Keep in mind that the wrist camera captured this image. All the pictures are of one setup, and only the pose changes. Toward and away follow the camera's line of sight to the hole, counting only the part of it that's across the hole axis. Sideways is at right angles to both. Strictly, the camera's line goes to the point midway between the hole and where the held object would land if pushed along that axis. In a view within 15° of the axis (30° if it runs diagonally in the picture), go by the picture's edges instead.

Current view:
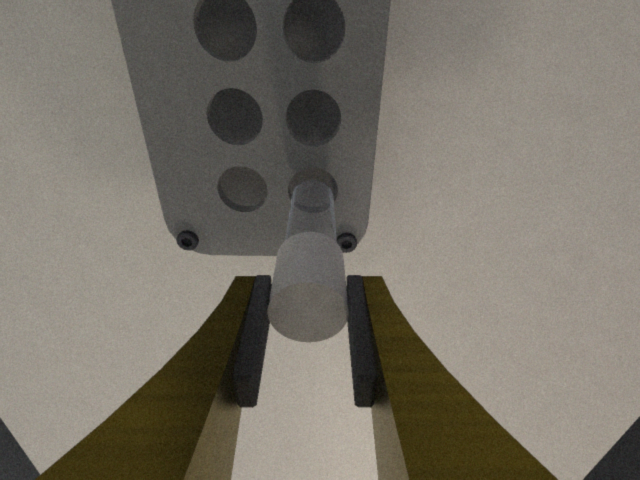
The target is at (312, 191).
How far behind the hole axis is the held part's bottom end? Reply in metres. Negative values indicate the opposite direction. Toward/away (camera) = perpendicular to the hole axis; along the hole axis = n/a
0.000

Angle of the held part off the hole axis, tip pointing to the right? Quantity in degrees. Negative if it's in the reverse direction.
0

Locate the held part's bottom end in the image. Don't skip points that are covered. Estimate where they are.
(312, 197)

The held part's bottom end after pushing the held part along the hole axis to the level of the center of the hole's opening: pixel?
(312, 191)

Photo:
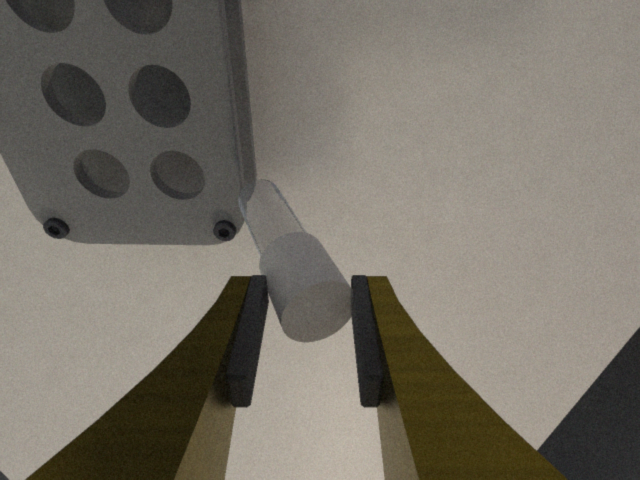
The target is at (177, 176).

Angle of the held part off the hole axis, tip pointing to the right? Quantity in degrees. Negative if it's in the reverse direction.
-17

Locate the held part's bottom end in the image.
(258, 197)

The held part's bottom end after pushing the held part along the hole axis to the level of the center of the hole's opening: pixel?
(260, 192)

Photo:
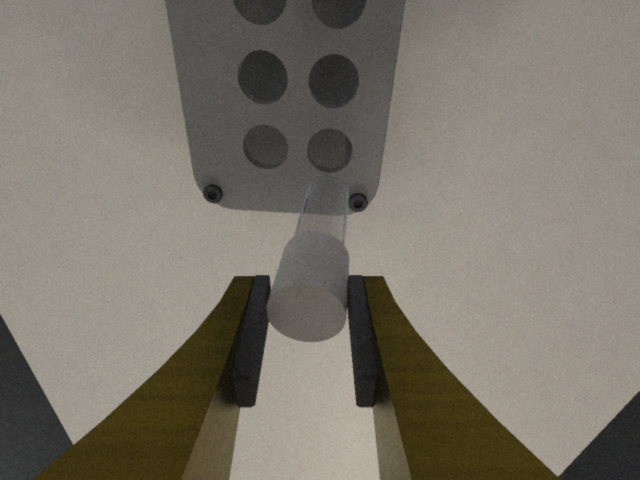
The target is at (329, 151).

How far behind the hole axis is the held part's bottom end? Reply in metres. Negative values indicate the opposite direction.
0.004

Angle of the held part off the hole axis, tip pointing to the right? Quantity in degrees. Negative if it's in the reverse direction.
3

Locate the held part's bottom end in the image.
(328, 192)

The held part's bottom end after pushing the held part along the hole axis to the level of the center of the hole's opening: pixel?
(329, 165)

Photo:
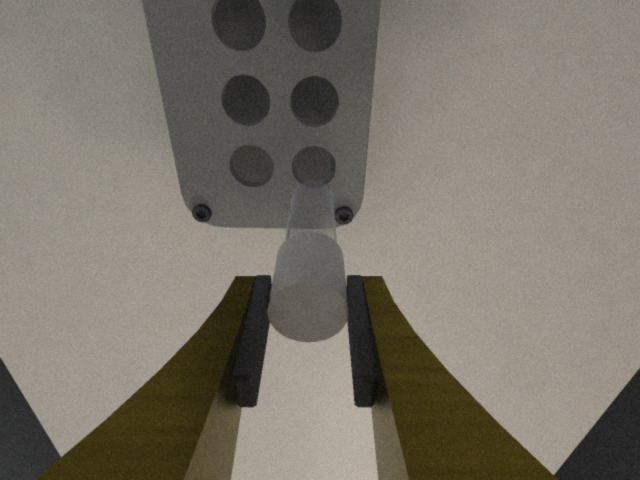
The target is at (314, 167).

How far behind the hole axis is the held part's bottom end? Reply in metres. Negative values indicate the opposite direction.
0.001

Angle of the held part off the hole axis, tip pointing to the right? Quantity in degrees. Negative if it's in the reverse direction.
0

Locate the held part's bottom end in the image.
(312, 197)

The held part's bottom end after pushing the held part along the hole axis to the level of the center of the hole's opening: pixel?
(313, 170)

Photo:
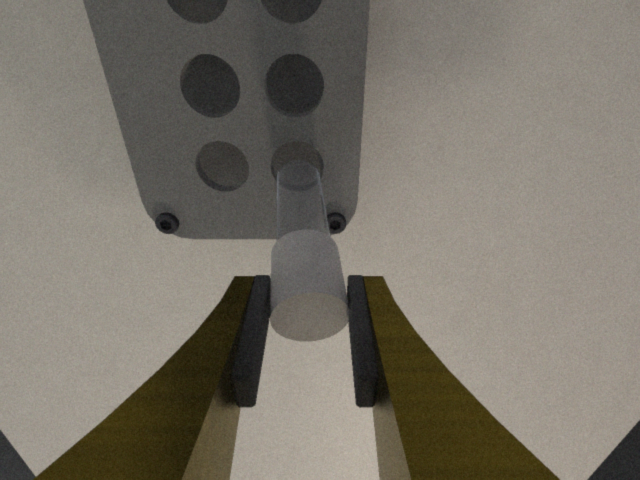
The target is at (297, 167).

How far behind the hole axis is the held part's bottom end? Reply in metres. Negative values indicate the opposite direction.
0.002

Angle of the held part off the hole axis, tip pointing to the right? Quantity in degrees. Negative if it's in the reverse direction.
-7

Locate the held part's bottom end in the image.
(298, 177)

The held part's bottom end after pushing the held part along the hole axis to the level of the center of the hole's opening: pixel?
(298, 173)
